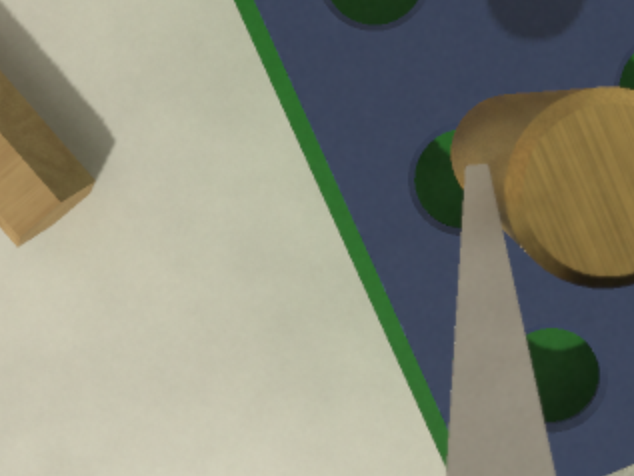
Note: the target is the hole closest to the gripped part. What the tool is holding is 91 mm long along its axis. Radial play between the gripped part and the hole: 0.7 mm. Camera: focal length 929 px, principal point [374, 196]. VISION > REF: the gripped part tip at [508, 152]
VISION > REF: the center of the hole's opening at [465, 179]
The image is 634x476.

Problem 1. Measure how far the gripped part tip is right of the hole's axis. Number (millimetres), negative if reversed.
+5
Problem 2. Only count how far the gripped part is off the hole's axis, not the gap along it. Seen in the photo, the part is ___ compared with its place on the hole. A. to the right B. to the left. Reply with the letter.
A
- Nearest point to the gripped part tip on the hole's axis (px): [483, 194]
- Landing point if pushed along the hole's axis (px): [485, 144]
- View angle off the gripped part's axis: 9°
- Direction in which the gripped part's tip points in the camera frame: [0.00, -0.10, 1.00]
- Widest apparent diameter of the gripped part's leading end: 98 px
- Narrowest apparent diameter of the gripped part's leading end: 96 px
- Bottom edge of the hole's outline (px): [464, 229]
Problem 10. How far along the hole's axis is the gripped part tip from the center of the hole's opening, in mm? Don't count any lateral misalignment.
Can't tell exactly when looking along the axis: probably 30 to 56 mm. A side view would settle it.
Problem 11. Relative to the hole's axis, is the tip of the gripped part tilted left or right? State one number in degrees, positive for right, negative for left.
0
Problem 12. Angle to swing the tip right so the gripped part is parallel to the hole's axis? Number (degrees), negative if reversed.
0
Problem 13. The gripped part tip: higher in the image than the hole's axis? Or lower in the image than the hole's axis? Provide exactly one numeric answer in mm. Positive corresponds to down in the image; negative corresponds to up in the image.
-9
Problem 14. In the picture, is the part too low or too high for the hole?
It's too high in the picture.
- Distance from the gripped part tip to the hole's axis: 11 mm
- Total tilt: 0°
